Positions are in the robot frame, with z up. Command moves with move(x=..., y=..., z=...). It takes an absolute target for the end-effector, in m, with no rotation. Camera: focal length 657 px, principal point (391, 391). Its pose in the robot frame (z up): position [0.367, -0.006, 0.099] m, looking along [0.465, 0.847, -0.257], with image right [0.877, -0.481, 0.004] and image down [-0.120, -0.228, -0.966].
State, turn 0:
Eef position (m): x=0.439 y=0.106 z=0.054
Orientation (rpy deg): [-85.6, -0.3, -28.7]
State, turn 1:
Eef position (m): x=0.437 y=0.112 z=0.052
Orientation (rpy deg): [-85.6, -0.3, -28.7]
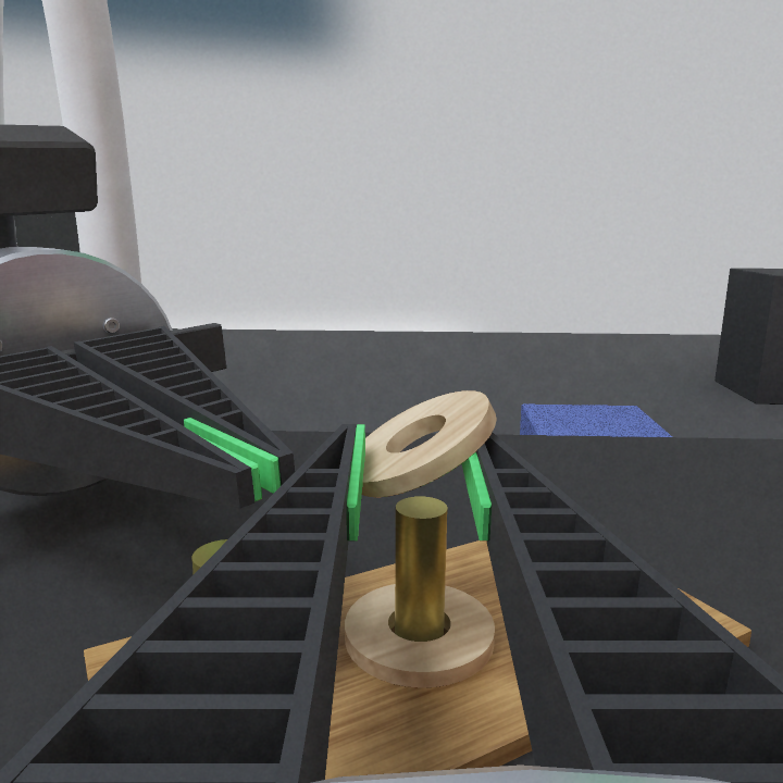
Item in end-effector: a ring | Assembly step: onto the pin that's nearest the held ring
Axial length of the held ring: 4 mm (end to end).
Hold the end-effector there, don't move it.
move(x=0.437, y=0.112, z=0.052)
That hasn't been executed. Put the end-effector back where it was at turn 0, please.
move(x=0.439, y=0.106, z=0.054)
